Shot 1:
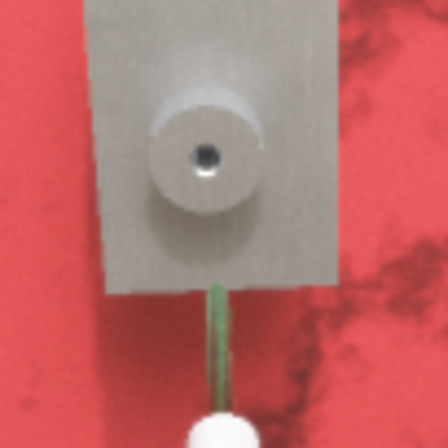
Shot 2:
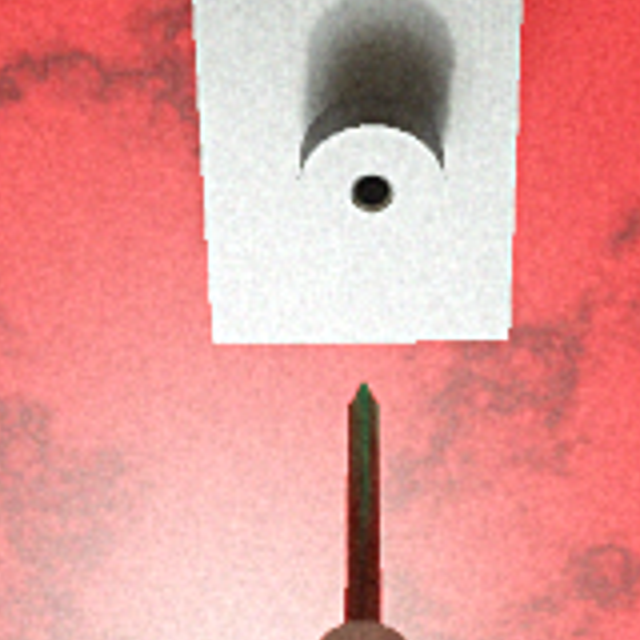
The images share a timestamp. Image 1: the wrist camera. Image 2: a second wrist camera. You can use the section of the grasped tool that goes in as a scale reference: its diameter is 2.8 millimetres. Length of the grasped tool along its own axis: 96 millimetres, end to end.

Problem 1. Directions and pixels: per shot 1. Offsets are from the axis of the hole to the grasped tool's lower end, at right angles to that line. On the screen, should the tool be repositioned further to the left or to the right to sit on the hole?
It should be repositioned further to the left.
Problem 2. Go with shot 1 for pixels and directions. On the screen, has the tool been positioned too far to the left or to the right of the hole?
It has been positioned too far to the right.
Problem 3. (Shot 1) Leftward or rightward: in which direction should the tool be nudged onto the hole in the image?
Leftward
